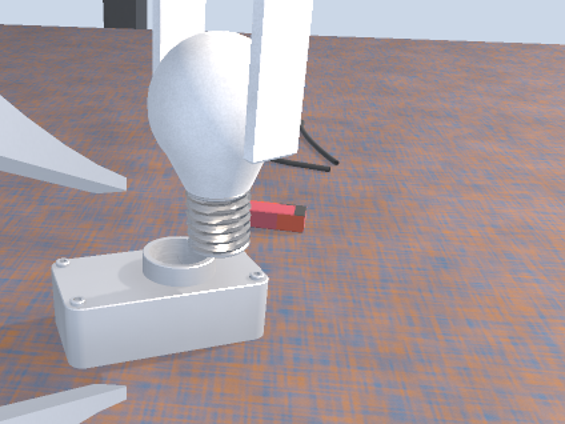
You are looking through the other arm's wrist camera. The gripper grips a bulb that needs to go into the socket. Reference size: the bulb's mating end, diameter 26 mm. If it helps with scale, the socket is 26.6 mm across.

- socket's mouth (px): (179, 251)
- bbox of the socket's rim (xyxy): [149, 238, 209, 264]
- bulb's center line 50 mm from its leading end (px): (217, 123)
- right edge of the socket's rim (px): (209, 252)
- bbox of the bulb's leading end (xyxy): [190, 229, 248, 258]
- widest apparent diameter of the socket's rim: 61 px
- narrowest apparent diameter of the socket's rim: 26 px
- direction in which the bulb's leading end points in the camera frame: [0.04, 0.84, 0.54]
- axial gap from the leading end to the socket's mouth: 11 mm
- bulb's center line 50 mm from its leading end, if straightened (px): (225, 120)
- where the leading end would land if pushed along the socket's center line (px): (217, 267)
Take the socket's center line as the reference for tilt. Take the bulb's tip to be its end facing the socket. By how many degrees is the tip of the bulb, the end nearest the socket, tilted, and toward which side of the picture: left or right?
3° to the right
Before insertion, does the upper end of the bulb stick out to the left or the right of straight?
left
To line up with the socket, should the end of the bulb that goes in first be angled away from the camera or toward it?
toward
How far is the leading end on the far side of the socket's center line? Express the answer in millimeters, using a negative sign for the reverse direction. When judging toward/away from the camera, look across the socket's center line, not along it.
-14
